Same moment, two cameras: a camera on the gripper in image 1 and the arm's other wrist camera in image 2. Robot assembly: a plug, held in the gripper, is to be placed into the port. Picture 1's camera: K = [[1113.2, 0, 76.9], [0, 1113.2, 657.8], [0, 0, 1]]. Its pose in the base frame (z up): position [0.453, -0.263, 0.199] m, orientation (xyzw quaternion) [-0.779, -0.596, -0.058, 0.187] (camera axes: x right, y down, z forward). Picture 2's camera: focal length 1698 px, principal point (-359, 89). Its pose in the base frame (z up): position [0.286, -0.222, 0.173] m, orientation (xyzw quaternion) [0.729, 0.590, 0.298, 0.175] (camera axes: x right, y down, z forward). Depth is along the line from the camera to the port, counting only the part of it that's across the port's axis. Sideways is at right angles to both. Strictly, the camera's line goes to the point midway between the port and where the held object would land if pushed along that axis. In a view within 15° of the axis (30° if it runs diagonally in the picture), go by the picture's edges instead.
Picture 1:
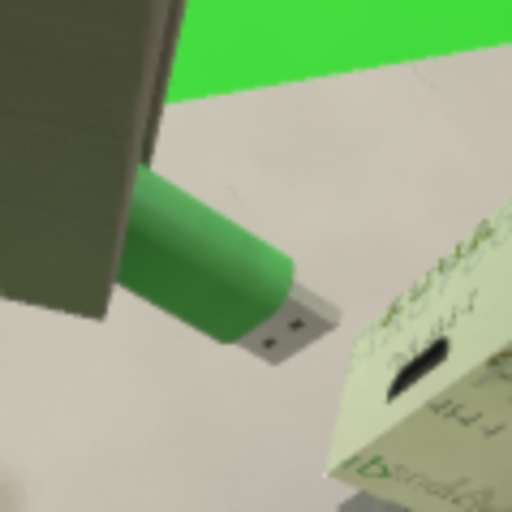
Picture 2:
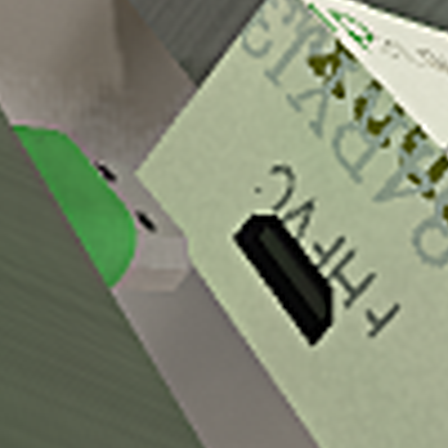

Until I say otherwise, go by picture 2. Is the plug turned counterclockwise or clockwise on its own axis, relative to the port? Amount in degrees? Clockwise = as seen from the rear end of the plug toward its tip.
0.7° clockwise
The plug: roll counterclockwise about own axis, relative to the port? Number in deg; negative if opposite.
-0.7
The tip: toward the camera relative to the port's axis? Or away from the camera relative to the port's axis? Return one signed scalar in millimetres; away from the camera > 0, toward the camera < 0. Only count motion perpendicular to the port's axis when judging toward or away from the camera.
2.7
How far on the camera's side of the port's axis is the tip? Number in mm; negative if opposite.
-2.7
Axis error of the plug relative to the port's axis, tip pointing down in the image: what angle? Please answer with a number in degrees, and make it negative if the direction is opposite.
-5.5
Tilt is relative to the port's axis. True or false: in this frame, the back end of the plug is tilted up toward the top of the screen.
False
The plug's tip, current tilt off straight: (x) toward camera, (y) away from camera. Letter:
y
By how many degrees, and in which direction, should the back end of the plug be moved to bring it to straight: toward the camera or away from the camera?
7.4°, away from the camera
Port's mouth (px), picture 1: (417, 367)
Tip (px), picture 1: (309, 334)
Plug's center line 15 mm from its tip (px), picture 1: (223, 283)
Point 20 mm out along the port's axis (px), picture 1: (294, 310)
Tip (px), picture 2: (144, 218)
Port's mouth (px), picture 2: (287, 271)
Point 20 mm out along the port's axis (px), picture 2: (124, 234)
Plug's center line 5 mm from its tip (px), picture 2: (106, 215)
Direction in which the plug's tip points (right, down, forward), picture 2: [0.84, 0.10, 0.54]
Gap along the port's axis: 15.7 mm
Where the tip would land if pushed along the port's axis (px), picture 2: (269, 247)
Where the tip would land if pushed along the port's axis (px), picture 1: (404, 378)
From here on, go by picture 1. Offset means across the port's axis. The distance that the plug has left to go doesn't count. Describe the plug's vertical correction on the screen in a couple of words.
Move it up
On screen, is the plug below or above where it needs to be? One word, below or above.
below
